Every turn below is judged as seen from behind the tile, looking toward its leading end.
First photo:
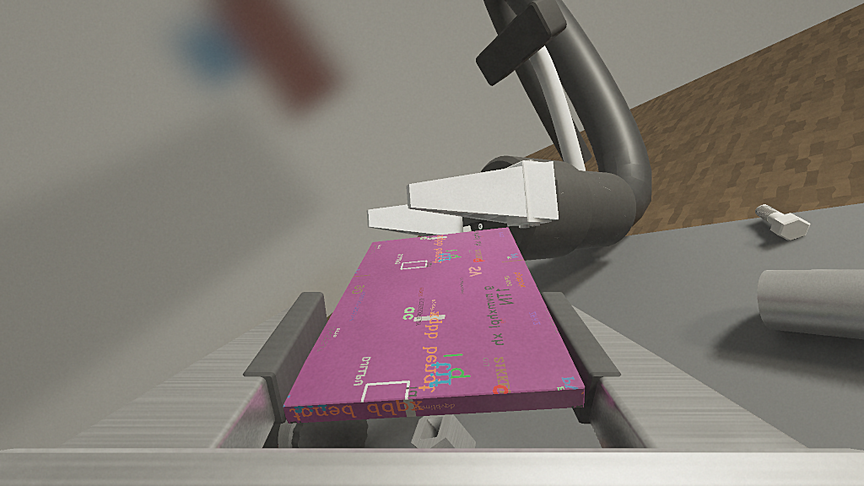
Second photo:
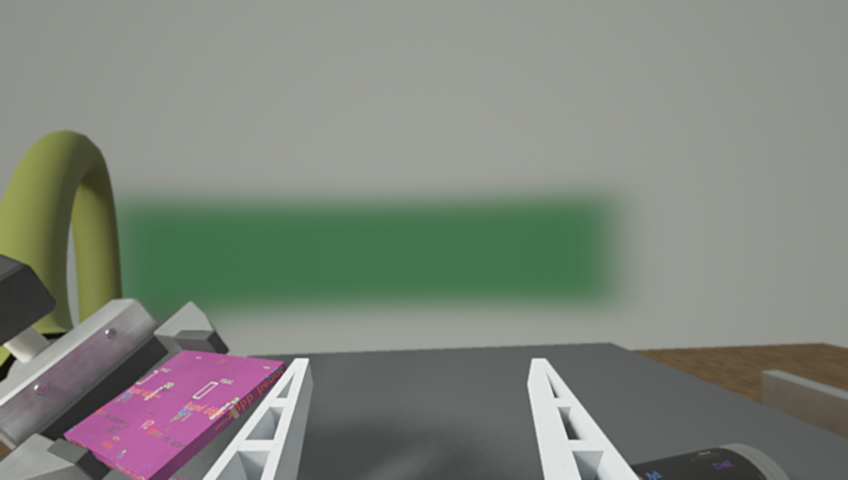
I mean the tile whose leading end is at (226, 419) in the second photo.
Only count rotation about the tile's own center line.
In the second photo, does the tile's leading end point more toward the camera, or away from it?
toward
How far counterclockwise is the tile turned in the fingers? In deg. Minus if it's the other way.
8
